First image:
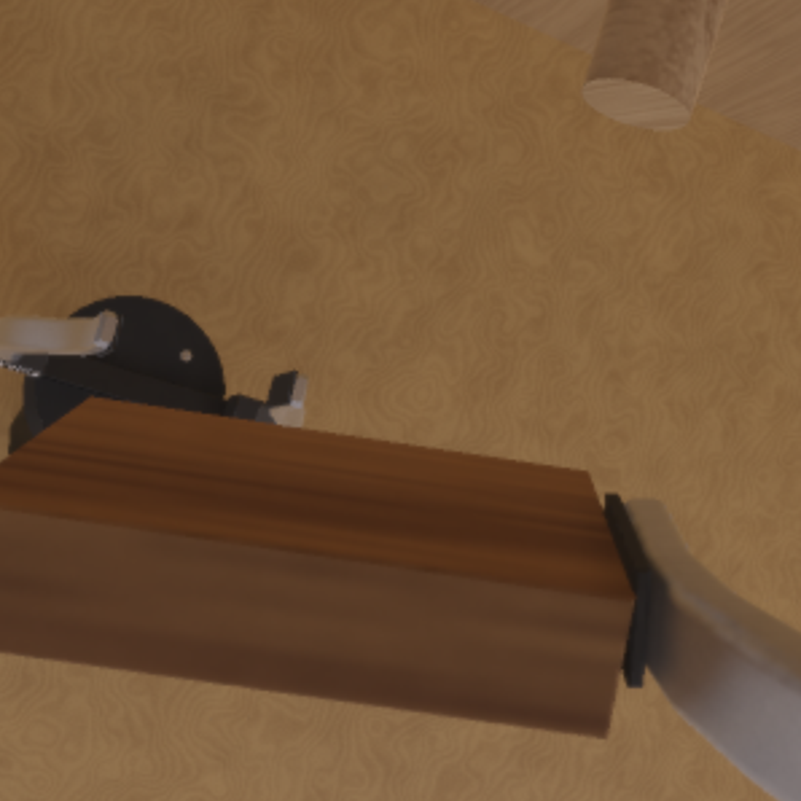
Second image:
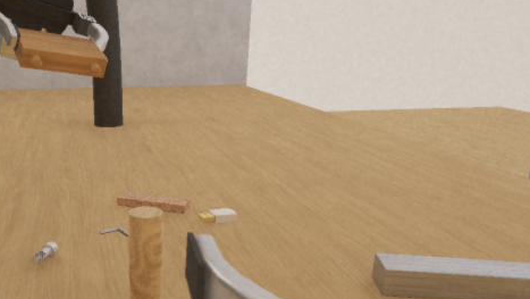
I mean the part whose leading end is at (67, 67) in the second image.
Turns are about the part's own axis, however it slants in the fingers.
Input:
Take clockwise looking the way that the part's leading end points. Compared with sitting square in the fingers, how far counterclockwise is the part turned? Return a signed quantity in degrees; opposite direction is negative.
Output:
-7

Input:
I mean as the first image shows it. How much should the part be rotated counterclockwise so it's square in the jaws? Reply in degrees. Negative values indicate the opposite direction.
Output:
7

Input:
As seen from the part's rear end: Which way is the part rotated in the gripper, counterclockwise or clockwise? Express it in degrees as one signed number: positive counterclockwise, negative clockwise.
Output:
-7

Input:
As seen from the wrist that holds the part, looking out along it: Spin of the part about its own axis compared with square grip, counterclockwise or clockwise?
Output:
Clockwise
